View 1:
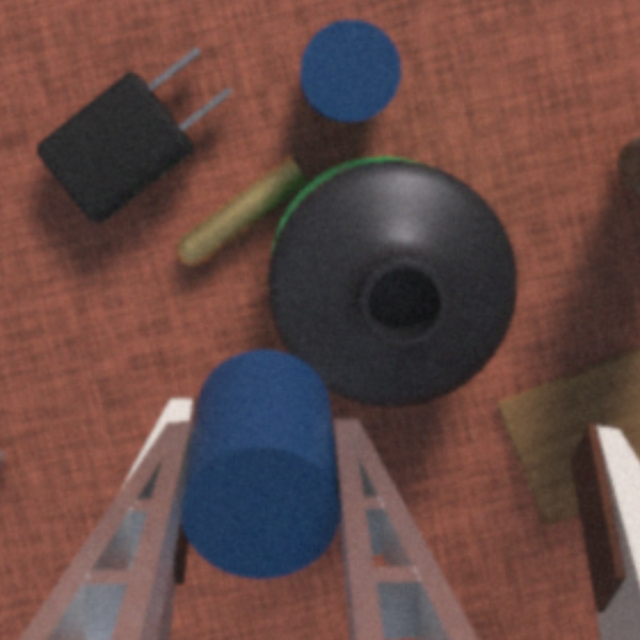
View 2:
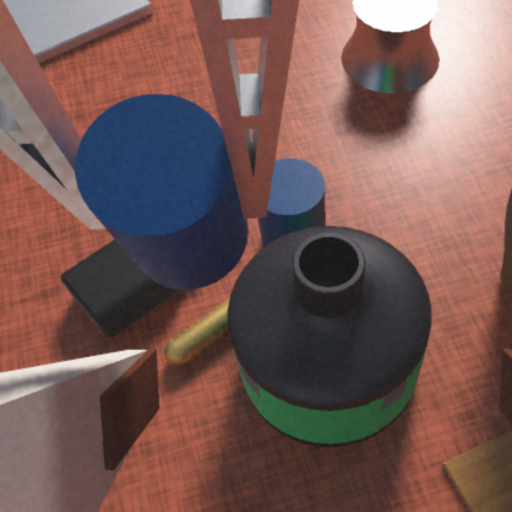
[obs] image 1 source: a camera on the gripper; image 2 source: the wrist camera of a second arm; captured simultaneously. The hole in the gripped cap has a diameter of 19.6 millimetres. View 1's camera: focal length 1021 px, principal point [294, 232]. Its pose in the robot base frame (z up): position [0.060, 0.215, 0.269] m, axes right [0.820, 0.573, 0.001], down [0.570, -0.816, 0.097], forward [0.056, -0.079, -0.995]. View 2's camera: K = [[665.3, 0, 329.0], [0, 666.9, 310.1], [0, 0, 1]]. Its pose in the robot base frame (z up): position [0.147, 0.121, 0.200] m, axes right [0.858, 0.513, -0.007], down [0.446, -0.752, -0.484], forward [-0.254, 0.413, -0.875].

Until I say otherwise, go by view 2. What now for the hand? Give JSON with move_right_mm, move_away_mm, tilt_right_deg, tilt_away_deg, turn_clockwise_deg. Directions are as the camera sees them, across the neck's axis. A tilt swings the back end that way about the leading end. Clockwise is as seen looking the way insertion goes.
{"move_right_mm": 29.5, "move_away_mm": 10.0, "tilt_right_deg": 1, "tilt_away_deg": 15, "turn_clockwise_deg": 0}
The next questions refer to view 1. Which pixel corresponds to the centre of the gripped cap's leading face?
[263, 408]
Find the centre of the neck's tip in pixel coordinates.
[404, 304]
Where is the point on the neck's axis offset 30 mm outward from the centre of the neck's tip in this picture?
[422, 332]
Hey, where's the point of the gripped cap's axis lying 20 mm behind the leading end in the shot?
[261, 474]
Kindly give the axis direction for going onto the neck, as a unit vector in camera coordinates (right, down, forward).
[0.00, -0.10, 1.00]
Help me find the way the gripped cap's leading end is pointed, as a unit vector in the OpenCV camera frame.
[-0.01, -0.36, 0.93]
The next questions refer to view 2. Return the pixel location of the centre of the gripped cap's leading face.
[188, 232]
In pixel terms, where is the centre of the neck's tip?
[328, 261]
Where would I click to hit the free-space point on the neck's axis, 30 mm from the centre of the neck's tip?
[327, 183]
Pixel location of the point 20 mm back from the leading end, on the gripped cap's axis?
[167, 190]
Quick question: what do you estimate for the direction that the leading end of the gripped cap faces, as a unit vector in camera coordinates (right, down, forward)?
[-0.03, 0.24, 0.97]
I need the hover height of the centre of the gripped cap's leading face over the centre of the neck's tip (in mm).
33.4
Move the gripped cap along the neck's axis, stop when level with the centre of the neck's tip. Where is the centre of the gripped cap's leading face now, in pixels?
[215, 314]
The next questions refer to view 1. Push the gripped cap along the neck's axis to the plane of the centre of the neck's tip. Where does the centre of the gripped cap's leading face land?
[268, 365]
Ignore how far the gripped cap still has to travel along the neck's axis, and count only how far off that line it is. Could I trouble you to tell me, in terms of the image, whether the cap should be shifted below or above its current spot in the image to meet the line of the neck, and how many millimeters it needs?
Above, 13.0 mm
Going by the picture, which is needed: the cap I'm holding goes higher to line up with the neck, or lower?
higher
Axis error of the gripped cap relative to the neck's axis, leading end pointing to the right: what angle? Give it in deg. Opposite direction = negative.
-1
